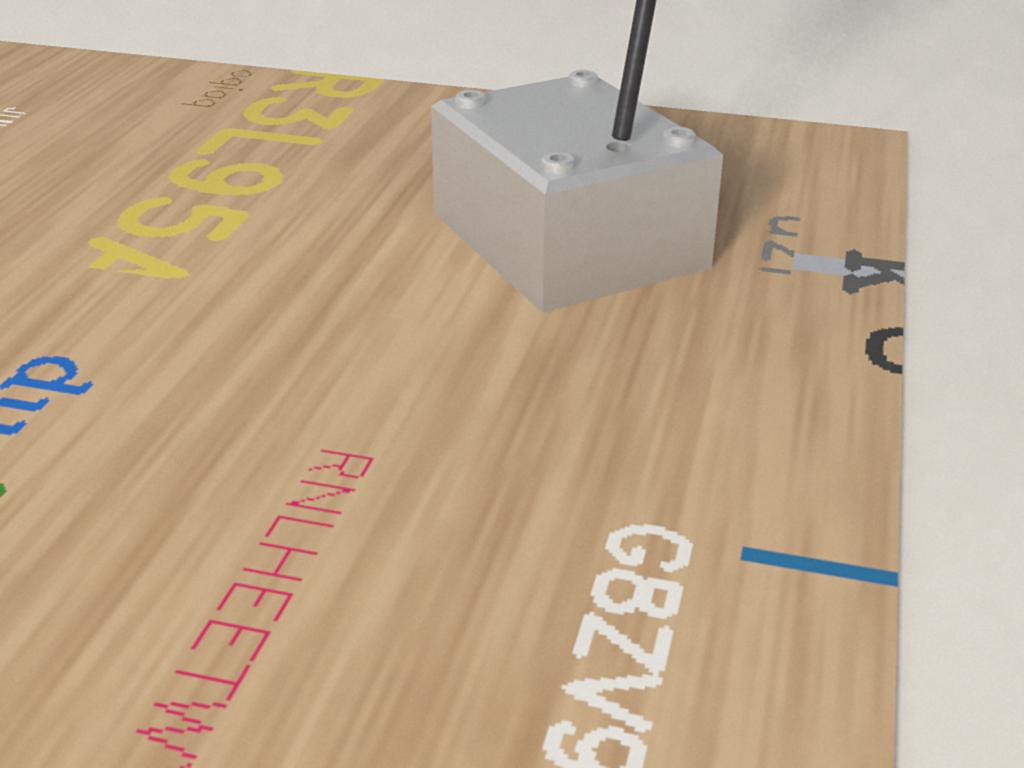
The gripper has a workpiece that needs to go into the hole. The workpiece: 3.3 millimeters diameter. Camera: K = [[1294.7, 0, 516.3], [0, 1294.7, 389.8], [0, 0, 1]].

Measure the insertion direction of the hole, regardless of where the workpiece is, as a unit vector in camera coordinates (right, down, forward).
[-0.01, 0.83, 0.55]
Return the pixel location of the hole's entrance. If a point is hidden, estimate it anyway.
(619, 146)
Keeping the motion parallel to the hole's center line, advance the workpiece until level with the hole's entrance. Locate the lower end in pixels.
(620, 146)
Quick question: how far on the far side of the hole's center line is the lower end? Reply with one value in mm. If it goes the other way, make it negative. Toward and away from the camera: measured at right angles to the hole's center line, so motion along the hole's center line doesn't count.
0.3
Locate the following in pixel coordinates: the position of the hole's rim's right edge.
(631, 147)
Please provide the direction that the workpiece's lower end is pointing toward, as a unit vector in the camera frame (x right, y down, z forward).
[-0.15, 0.91, 0.39]
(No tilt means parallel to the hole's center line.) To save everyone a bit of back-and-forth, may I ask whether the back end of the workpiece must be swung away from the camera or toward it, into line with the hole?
Toward
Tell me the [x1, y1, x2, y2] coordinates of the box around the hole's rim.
[606, 142, 631, 151]
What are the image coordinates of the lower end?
(620, 138)
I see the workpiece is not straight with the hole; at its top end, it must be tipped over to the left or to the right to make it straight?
It must be tipped to the left.
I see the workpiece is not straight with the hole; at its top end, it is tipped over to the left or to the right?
It is tipped to the right.
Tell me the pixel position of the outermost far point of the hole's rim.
(619, 142)
